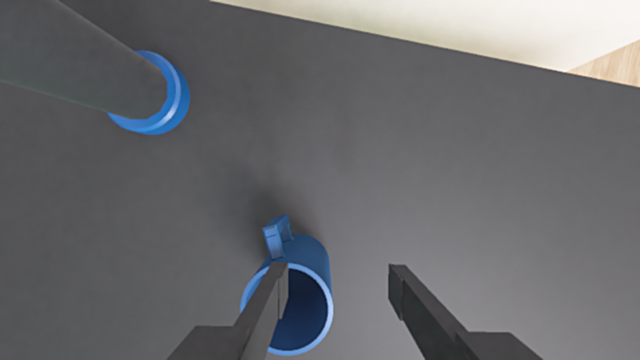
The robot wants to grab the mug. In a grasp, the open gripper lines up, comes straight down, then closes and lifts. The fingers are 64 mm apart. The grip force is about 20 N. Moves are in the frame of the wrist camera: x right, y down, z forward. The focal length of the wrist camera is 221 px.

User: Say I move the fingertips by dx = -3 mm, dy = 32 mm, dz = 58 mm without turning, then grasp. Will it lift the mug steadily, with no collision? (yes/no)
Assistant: yes

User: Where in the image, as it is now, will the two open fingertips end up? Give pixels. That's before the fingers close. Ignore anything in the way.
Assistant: [293, 285] and [364, 286]

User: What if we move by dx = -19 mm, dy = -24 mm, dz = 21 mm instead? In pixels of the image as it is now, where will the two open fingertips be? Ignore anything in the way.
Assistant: [266, 234] and [353, 235]

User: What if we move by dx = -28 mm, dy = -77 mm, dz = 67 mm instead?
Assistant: [268, 165] and [336, 166]

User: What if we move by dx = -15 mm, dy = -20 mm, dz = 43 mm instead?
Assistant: [277, 232] and [354, 233]

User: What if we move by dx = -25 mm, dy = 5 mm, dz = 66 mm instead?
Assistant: [271, 253] and [339, 254]
